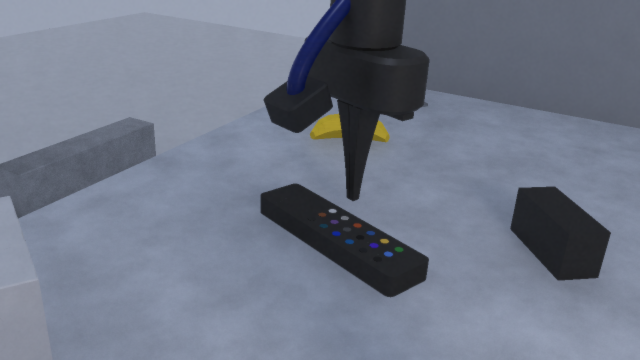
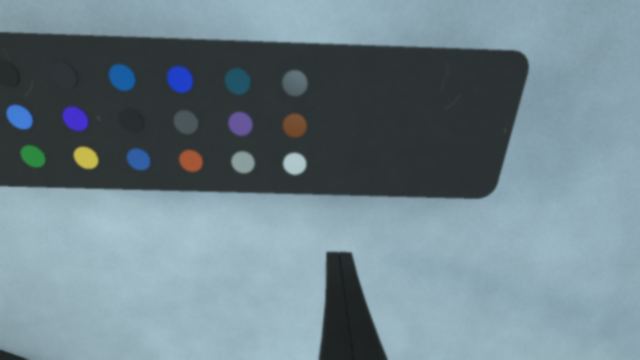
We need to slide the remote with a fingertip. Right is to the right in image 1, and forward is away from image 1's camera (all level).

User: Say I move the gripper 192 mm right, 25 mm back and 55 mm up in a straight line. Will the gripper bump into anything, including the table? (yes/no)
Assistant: no
